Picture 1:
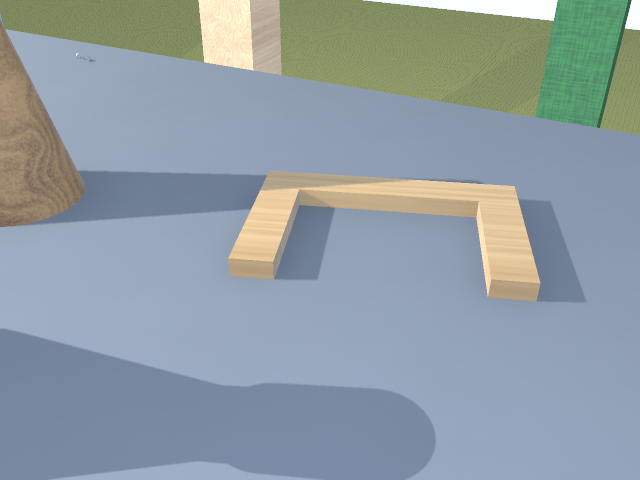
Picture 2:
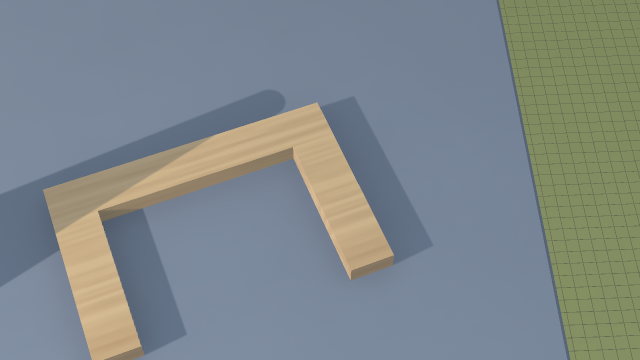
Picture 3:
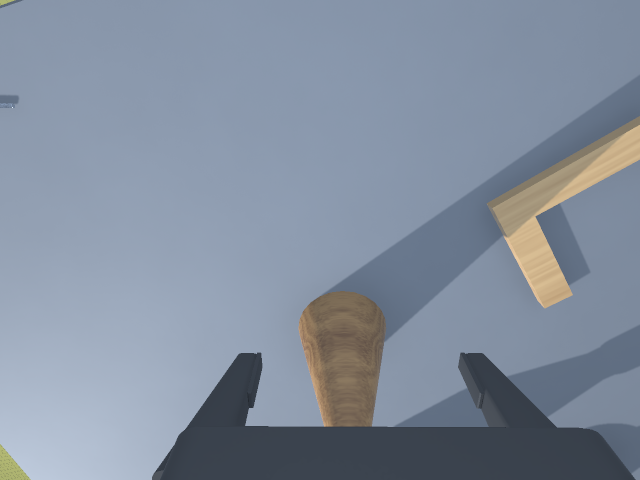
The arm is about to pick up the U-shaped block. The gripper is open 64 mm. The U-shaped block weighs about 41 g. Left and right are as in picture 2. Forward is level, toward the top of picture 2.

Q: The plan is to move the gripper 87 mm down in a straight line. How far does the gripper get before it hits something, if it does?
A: All the way
